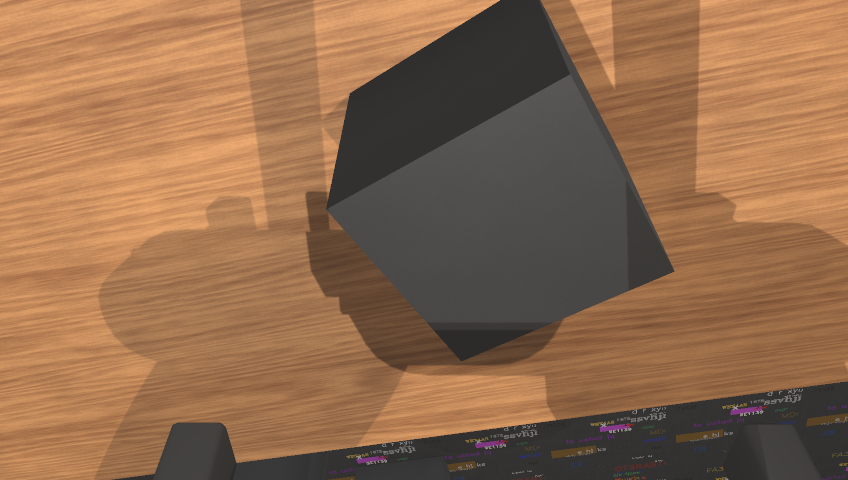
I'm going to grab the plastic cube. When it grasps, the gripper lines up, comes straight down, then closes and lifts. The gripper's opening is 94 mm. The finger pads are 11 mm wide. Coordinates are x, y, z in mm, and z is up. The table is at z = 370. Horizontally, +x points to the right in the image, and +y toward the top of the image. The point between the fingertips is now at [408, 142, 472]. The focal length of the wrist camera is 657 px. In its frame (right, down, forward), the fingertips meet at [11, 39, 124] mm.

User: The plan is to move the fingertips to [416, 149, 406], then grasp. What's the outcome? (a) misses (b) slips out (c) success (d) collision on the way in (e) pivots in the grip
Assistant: c
